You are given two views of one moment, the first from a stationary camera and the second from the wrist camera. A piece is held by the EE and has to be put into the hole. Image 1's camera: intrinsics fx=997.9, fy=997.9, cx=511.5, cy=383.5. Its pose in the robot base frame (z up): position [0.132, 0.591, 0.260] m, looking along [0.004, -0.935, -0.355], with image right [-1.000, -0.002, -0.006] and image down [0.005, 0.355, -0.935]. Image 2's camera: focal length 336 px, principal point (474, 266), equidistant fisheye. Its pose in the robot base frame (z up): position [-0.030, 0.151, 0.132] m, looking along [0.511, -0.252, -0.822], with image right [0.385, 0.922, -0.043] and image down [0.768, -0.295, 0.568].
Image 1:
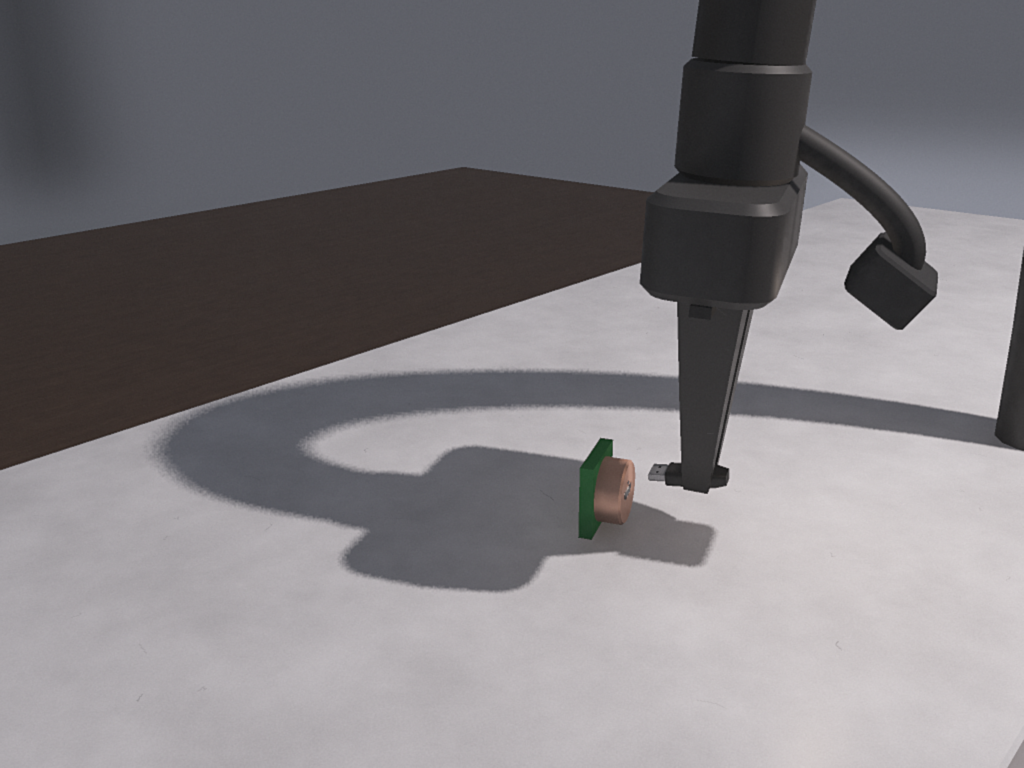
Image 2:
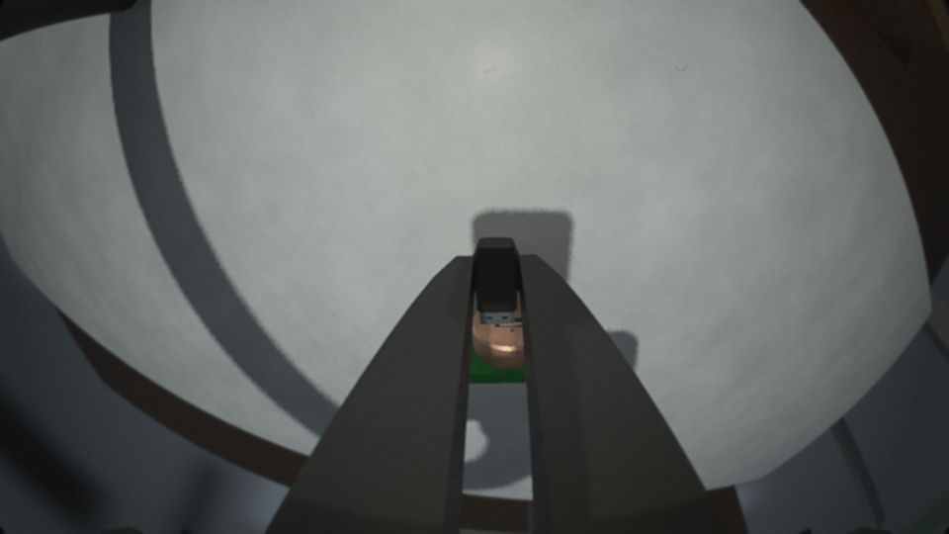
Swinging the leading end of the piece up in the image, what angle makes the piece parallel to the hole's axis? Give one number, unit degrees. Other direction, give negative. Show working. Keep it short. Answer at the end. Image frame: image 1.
Leading end at (650, 472)
30 mm back along its center line: (708, 476)
If it were straight, that would be at (708, 481)
The difference has a component of 5.2 px up in the image
At about 1.95 px/mm, that's 5.2 / 1.95 = 2.7 mm
Its tail end leans asin(2.7 / 30) = 5° that way, so its leading end points down in the image
So: +5
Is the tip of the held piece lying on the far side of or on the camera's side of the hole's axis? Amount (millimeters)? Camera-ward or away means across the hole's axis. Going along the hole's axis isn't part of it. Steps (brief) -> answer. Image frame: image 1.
Image 1: leading end at (650, 472), hole at (627, 491)
Image 2: leading end at (497, 320), hole at (511, 322)
Let g be the gap along the axis, d the offset away from image 1's camera, and s the offset downward in image 1
s ≈ -11.4 mm
In image 1 it looks 10.5 mm out along the axis: 0.98 g + 0.19 d = 10.5
In image 2 it looks -6.1 mm across the axis (right is positive): -0.92 d + 0.4 s = -6.1
Solving: g = 10.4 mm, d = 1.7 mm
So: far side, 1.7 mm
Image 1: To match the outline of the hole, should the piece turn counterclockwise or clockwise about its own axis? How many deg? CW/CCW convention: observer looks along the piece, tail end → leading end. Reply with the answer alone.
0 deg
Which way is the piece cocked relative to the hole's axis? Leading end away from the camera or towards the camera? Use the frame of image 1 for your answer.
away
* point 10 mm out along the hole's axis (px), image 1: (646, 494)
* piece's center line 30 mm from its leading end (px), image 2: (496, 265)
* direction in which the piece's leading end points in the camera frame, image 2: [0.05, 0.76, 0.65]
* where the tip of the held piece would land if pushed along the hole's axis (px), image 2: (497, 337)
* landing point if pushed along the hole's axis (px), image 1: (631, 470)
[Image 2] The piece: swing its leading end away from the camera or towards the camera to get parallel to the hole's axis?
towards
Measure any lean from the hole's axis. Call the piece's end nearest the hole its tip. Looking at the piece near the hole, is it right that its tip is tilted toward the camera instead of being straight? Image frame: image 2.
No
